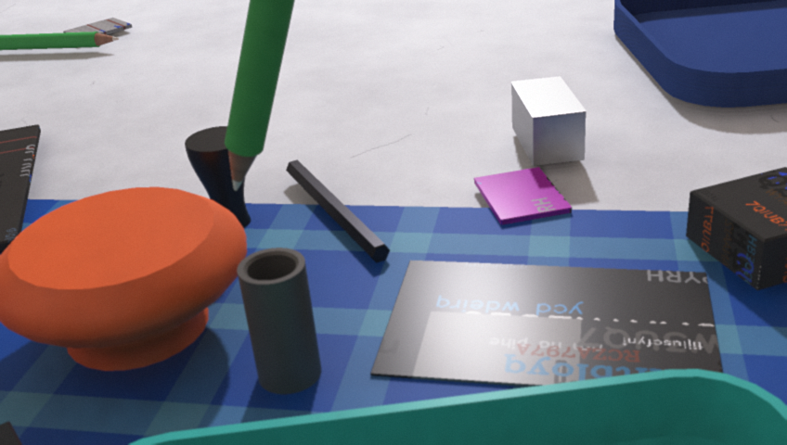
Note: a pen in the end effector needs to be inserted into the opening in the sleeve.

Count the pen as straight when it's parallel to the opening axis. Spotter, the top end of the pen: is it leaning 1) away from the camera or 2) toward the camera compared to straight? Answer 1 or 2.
2

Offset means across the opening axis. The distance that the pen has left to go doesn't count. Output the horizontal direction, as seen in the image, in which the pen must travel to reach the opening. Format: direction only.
right

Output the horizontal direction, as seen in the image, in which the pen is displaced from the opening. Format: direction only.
left

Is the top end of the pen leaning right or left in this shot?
Right.

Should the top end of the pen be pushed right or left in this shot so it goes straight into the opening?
Left.

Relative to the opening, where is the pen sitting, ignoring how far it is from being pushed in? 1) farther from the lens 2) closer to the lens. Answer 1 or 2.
2

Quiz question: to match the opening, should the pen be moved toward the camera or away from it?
Away from it

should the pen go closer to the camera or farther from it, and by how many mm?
farther from the camera, 2 mm
